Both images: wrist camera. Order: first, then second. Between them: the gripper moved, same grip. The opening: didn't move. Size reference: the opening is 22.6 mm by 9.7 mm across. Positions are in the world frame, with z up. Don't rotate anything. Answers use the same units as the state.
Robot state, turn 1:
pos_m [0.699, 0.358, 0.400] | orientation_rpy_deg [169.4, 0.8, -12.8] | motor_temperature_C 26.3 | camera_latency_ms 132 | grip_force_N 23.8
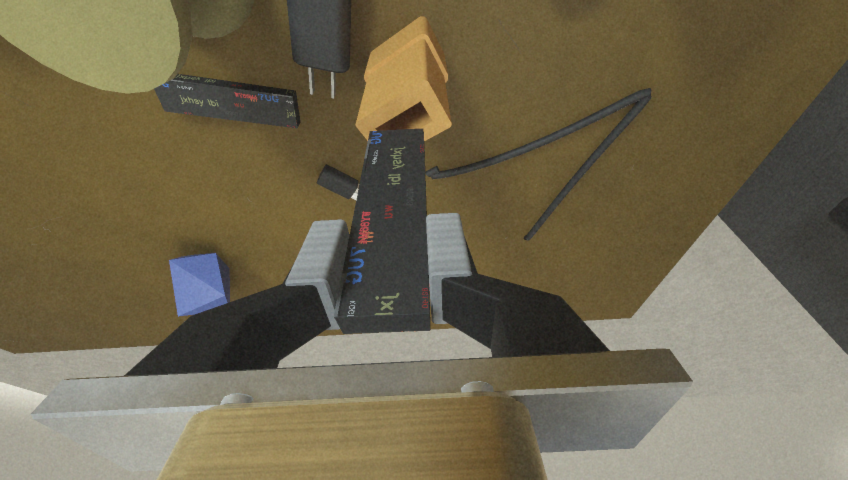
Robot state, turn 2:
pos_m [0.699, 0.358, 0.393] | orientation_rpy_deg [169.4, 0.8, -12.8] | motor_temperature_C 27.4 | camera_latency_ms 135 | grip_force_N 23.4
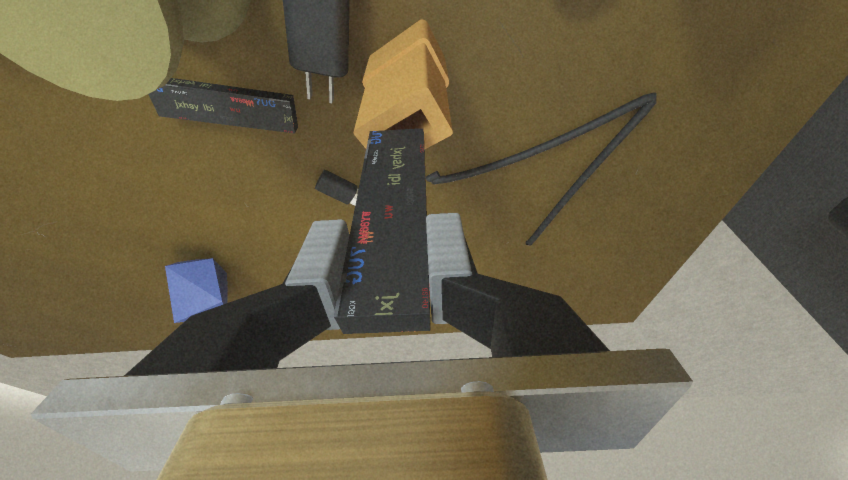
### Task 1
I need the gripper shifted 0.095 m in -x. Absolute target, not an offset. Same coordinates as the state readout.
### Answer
[0.604, 0.358, 0.393]
